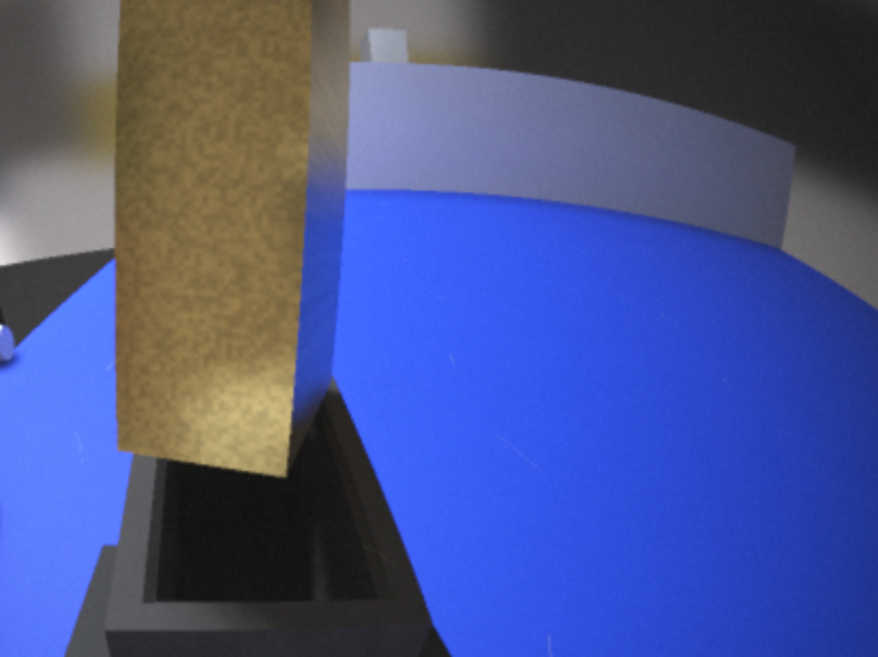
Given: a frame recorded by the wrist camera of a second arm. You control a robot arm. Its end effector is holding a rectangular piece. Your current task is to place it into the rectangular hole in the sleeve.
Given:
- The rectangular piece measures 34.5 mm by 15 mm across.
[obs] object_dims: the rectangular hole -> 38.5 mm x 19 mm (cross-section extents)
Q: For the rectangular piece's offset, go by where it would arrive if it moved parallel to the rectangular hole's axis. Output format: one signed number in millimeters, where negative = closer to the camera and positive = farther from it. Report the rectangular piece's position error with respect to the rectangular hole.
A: 4.5
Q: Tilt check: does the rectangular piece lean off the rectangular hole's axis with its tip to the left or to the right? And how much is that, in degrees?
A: left, 1°
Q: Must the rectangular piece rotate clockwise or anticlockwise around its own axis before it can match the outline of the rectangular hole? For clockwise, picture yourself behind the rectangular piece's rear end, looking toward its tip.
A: anticlockwise
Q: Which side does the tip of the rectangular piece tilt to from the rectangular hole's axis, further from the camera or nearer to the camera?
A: nearer
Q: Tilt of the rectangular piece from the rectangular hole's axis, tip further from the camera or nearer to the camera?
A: nearer
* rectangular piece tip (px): (247,407)
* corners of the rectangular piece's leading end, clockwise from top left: (117,450), (225,368), (330,381), (285,477)
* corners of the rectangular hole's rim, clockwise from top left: (172,383), (310,383), (380,590), (155,594)
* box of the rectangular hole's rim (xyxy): [155, 383, 380, 594]
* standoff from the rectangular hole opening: 4.2 mm
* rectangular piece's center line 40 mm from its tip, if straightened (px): (255,26)
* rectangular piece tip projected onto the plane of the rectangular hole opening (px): (246,439)
